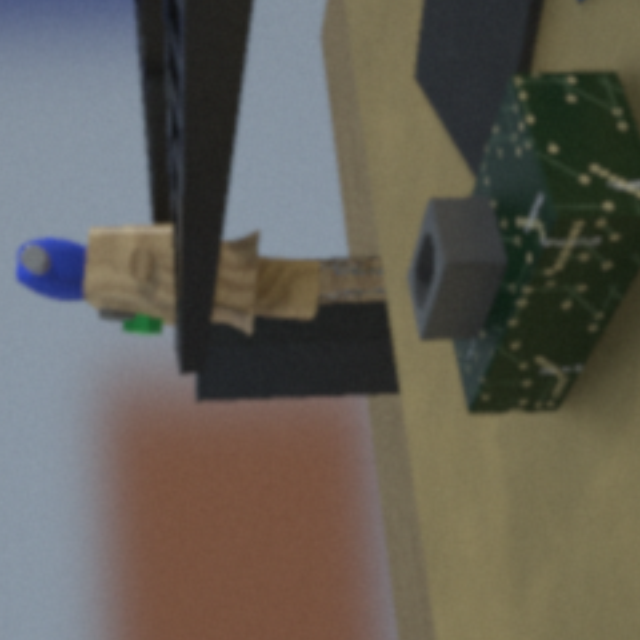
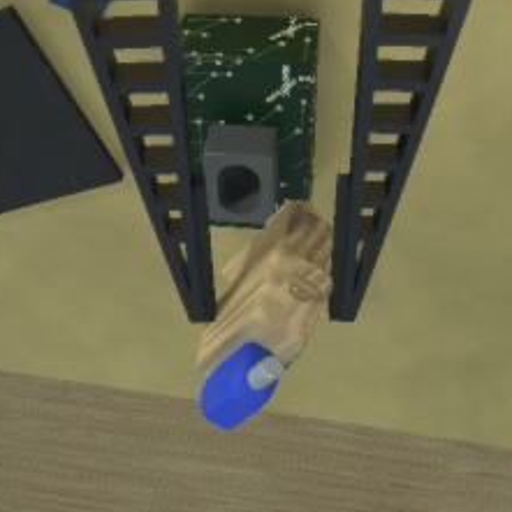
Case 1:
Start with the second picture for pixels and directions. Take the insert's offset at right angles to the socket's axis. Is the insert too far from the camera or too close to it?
Too close to the camera, by 17.6 mm.
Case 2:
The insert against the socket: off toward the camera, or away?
toward the camera
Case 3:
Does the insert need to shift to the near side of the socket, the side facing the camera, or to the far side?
far
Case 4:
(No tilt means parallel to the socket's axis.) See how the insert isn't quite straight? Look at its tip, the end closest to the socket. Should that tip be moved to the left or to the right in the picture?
Left
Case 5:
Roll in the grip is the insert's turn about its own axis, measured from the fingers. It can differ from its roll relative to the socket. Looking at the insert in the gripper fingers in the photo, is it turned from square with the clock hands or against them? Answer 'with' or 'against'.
with
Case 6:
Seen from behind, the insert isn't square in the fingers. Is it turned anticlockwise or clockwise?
clockwise
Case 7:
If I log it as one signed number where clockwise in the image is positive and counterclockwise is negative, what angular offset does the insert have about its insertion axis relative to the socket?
32°
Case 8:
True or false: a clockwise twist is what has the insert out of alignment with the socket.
True
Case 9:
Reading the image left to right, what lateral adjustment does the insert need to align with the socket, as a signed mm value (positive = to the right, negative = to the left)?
-14.2 mm
